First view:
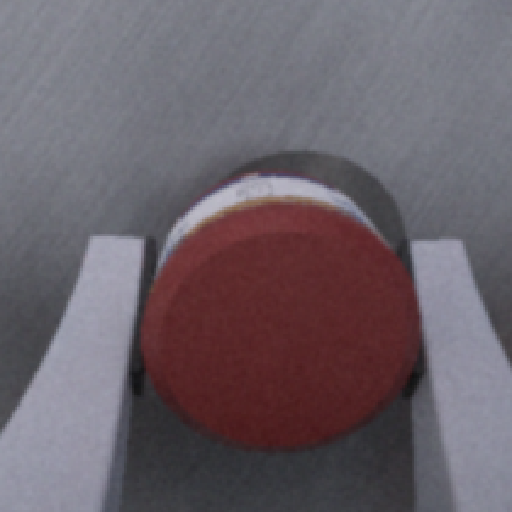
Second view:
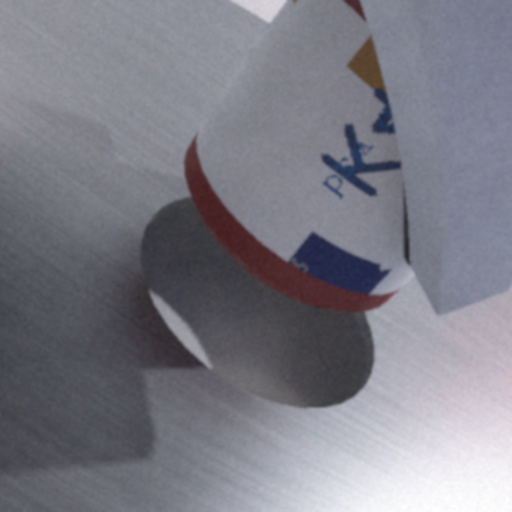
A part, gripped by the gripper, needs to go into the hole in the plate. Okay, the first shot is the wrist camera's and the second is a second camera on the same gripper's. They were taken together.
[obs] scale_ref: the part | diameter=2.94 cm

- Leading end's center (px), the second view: (287, 224)
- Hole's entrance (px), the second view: (265, 292)
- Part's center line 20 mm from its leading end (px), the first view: (277, 308)
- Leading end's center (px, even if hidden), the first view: (269, 267)
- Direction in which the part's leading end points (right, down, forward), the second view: [-0.63, 0.65, 0.42]
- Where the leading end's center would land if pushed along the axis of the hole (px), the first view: (267, 255)
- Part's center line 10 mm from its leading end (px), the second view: (336, 162)
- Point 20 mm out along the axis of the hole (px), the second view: (366, 169)
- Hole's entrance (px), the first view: (297, 254)
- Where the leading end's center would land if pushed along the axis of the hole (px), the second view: (256, 265)
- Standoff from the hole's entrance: 7.2 mm
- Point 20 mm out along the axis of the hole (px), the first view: (309, 290)
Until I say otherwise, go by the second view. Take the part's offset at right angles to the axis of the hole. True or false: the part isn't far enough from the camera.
False
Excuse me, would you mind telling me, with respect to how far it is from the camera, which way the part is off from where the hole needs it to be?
Too far from the camera
